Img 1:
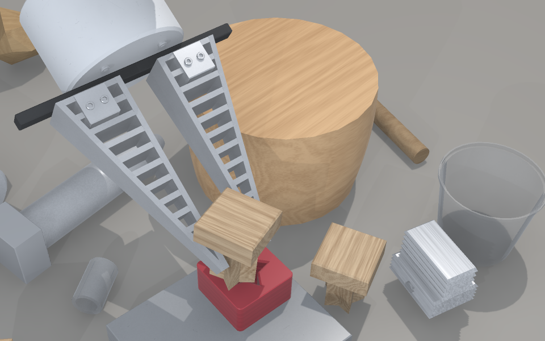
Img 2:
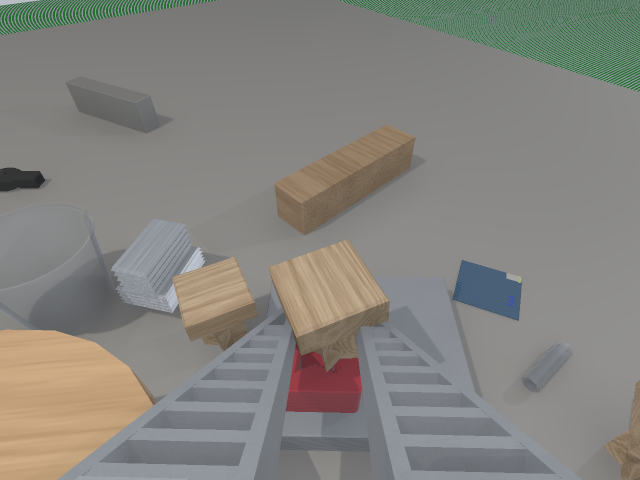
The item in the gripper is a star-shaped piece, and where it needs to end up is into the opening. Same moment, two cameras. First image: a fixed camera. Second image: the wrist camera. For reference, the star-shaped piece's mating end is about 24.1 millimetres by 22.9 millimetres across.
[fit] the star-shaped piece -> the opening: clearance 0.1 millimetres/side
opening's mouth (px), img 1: (244, 268)
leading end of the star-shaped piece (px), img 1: (233, 272)
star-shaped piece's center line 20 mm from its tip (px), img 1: (236, 246)
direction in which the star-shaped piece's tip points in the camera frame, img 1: [-0.10, 0.75, 0.65]
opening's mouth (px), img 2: (316, 346)
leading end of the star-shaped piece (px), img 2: (333, 344)
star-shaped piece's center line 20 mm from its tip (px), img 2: (329, 317)
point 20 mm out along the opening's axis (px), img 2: (315, 319)
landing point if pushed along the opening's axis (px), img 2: (333, 347)
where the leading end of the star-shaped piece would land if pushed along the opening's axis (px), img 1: (233, 275)
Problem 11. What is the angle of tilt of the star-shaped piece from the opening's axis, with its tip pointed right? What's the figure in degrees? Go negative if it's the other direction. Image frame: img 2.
5
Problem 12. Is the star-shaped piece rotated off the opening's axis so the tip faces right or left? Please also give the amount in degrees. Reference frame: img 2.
right, 5°
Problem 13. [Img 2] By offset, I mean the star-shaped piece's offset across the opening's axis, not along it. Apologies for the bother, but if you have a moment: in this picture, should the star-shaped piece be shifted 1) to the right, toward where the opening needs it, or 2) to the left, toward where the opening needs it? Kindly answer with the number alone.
2
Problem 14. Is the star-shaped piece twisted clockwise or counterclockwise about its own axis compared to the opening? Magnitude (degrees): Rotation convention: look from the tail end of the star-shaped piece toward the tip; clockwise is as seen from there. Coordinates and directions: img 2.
counterclockwise, 23°
